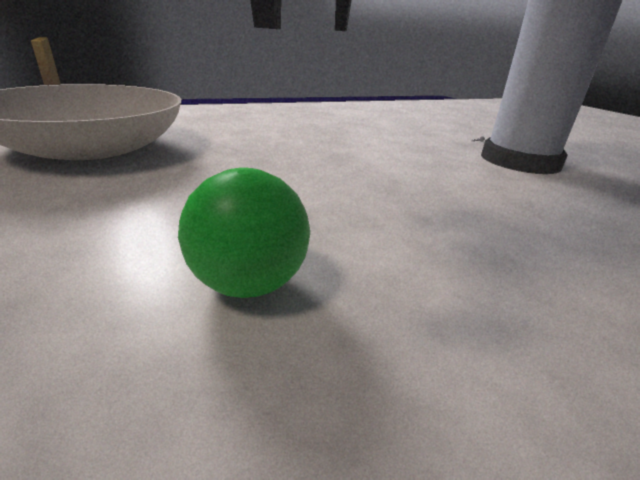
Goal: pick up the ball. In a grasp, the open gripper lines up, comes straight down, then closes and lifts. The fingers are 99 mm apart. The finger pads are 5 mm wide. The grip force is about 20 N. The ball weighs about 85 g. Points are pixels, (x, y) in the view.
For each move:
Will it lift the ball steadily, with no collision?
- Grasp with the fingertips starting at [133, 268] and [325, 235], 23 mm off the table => Yes
